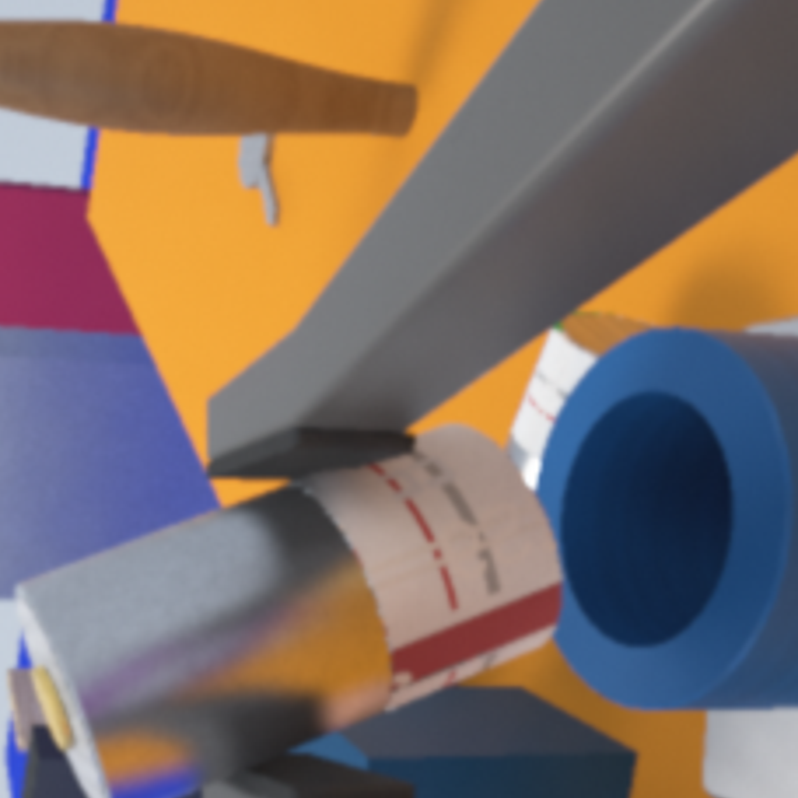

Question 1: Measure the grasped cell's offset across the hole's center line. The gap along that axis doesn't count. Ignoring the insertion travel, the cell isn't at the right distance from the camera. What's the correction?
Bring it closer to the camera.
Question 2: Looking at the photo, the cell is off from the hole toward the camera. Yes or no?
No
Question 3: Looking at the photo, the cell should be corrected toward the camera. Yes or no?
Yes
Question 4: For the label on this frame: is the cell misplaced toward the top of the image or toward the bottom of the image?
Bottom
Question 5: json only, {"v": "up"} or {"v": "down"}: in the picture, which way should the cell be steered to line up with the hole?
{"v": "up"}
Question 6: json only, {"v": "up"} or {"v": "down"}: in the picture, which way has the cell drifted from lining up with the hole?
{"v": "down"}
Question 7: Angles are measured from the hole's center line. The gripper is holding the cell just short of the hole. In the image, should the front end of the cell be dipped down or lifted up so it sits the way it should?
down
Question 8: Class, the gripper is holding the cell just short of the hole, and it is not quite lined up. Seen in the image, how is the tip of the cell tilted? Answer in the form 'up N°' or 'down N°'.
up 21°
